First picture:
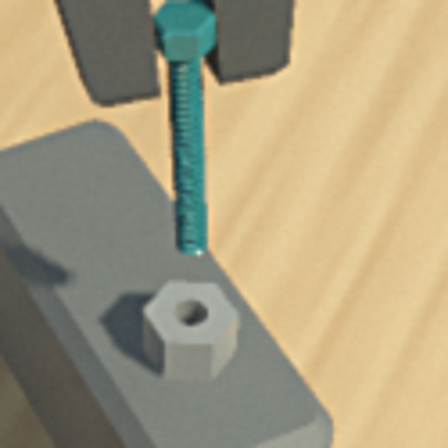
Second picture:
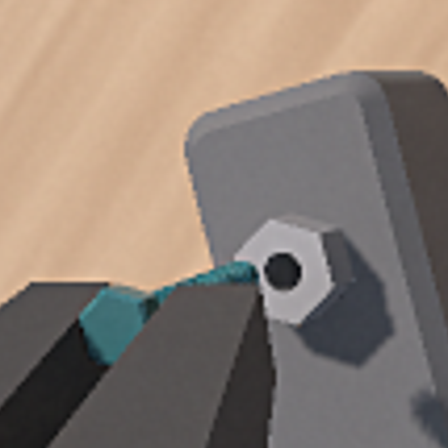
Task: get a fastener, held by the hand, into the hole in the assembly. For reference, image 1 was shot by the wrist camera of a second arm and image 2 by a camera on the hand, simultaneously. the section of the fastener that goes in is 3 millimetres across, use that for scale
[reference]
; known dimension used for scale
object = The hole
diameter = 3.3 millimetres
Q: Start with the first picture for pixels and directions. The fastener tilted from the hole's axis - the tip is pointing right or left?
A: right

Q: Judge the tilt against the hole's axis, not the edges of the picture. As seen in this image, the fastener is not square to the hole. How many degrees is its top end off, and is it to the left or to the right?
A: 3.8 degrees, to the left

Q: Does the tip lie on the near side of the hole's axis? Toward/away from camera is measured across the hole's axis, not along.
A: yes

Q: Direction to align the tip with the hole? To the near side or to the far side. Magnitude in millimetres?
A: far side, 1 mm
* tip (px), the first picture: (192, 244)
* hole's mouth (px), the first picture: (190, 312)
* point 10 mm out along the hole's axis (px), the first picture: (195, 237)
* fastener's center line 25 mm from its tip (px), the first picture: (182, 24)
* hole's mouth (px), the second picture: (282, 272)
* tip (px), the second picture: (242, 279)
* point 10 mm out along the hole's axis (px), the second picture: (236, 286)
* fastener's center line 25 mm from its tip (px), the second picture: (120, 328)
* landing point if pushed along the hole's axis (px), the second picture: (287, 265)
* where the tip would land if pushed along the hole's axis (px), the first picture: (188, 317)
